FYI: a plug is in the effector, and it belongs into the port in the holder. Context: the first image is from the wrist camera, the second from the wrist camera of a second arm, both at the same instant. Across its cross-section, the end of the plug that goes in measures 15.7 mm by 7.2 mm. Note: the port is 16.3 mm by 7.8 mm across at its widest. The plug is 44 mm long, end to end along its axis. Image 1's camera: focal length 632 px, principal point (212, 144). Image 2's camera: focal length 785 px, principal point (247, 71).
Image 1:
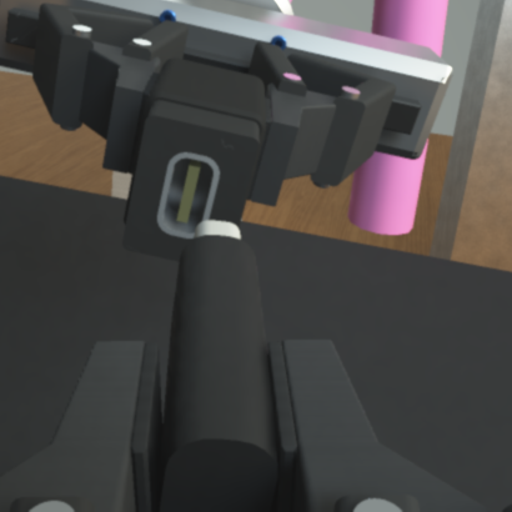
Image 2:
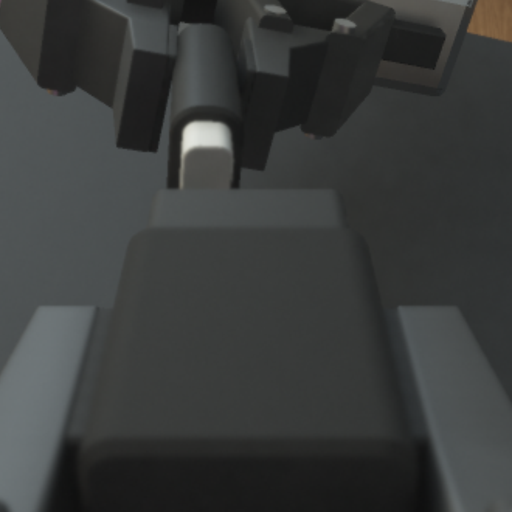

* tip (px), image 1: (212, 261)
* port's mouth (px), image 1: (187, 196)
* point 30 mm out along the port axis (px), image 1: (168, 288)
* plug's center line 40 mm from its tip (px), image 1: (214, 476)
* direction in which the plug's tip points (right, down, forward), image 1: [0.00, -0.39, 0.92]
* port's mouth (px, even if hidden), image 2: (247, 296)
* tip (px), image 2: (205, 193)
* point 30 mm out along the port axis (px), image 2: (247, 167)
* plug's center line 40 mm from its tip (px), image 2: (202, 78)
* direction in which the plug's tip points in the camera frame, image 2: [0.06, 0.41, -0.91]
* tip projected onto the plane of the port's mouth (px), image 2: (196, 291)
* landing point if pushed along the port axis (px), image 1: (219, 200)
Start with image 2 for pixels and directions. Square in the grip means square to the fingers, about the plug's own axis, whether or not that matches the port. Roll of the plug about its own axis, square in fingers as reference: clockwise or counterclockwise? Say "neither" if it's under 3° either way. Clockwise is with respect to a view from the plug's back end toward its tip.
clockwise
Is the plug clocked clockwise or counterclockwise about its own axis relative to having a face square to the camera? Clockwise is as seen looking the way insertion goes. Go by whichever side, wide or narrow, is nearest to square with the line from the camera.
counterclockwise
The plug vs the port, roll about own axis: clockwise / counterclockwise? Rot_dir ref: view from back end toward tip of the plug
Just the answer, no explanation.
counterclockwise
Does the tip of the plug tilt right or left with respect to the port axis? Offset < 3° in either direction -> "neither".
right
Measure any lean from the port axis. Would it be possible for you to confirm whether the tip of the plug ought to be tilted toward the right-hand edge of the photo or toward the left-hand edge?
It ought to be tilted toward the left-hand edge.
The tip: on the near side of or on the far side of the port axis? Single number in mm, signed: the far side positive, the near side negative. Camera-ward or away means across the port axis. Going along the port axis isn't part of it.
0
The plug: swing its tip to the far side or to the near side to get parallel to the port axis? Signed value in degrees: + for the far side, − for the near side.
0
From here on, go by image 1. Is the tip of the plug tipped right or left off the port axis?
left
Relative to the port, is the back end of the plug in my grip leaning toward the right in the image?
Yes
